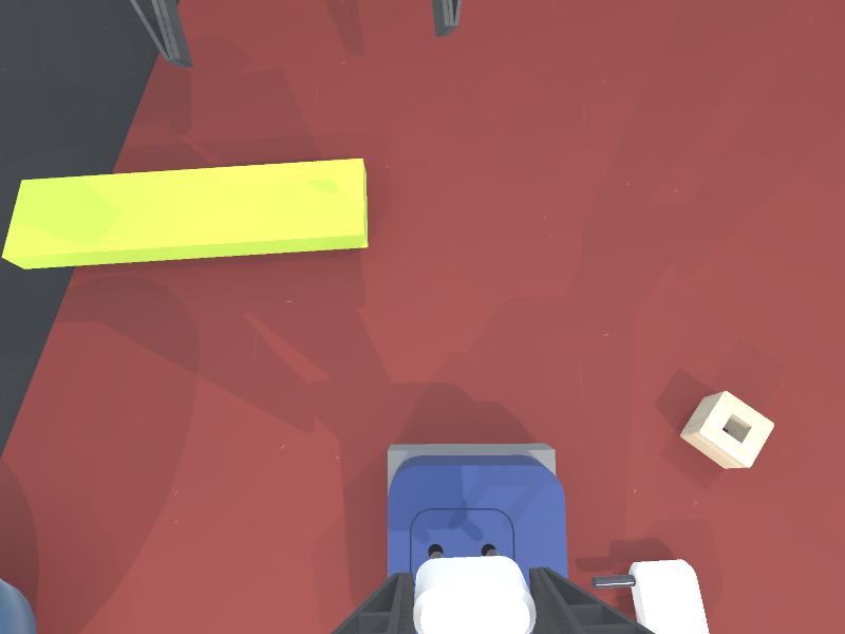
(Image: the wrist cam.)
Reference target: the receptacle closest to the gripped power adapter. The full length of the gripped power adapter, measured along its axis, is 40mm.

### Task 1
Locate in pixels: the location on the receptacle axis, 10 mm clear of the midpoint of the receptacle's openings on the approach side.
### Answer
(464, 563)

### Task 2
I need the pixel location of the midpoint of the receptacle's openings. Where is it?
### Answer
(462, 551)

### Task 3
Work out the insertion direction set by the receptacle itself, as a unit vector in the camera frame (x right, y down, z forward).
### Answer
[0.02, 0.11, 0.99]

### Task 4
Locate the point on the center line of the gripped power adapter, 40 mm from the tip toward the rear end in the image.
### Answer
(475, 617)

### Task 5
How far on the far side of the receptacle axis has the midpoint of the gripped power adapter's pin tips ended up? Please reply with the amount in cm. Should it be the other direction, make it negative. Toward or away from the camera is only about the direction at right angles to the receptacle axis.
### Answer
-0.13

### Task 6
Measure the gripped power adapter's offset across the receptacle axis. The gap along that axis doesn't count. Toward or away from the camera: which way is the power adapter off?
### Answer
Toward the camera

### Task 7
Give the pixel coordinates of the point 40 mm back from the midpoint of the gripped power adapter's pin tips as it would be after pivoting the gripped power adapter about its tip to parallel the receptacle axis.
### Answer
(475, 617)

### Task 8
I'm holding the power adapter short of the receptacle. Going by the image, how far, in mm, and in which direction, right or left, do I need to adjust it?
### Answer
0.6 mm, left

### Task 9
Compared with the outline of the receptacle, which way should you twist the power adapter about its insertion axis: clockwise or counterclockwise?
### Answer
Twist it clockwise.

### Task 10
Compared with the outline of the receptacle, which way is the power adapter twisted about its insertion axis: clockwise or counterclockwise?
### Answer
It's twisted counterclockwise.

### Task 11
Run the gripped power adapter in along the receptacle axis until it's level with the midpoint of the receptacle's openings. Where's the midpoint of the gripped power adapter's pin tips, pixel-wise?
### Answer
(463, 547)

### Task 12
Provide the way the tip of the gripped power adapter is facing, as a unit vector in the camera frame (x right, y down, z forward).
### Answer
[0.02, 0.11, 0.99]

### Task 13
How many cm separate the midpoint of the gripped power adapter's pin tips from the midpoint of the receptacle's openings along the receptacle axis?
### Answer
0.78 cm

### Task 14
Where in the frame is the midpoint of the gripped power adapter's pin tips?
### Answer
(464, 556)
